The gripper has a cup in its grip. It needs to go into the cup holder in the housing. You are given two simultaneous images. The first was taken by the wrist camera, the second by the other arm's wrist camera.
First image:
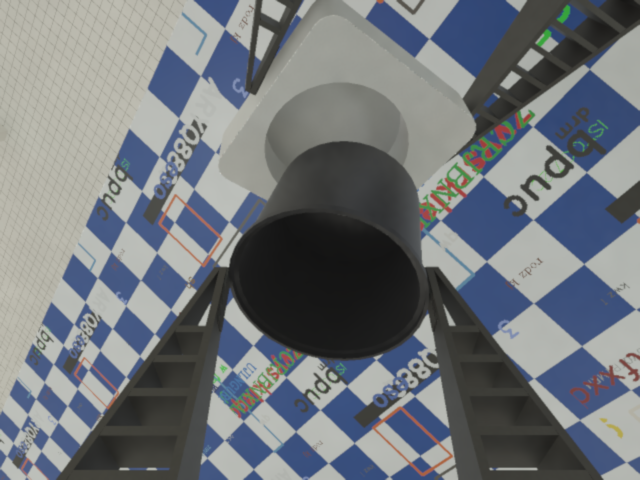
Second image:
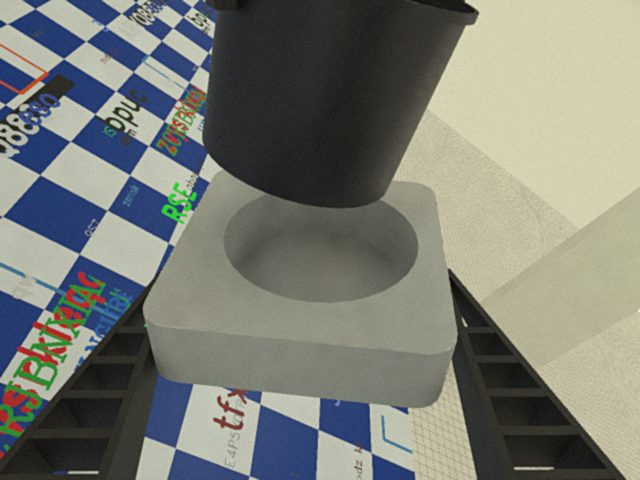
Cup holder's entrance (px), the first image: (336,150)
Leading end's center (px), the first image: (347,206)
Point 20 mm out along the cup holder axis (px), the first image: (341,182)
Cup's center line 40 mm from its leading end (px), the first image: (328,280)
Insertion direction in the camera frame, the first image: [-0.06, -0.67, 0.74]
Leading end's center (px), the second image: (298,154)
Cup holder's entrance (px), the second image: (321,235)
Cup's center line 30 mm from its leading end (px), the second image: (332,39)
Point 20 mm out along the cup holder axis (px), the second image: (324,171)
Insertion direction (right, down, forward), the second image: [-0.04, 0.80, 0.60]
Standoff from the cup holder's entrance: 0.0209 m
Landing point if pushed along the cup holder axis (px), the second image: (297,219)
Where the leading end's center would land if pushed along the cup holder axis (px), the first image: (341,172)

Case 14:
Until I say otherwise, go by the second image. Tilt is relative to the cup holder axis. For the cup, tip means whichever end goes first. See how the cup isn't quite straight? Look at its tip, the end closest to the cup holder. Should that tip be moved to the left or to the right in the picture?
Right

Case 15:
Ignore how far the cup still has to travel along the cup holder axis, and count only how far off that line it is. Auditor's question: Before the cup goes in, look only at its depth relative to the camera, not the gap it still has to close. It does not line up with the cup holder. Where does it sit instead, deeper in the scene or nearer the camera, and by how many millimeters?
Deeper in the scene, 7.3 mm

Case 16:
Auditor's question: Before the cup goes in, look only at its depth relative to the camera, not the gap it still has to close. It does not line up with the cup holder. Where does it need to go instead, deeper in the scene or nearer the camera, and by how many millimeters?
Nearer the camera, 7.3 mm

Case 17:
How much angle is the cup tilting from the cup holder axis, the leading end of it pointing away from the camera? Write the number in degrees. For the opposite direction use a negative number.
-2

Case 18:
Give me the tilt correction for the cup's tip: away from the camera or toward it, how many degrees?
Away from the camera, 2°

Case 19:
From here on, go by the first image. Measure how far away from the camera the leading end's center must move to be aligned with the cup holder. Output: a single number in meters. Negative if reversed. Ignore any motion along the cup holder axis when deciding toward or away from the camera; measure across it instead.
-0.0100

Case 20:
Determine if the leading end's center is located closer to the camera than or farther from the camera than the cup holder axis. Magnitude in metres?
Farther, 0.0100 m
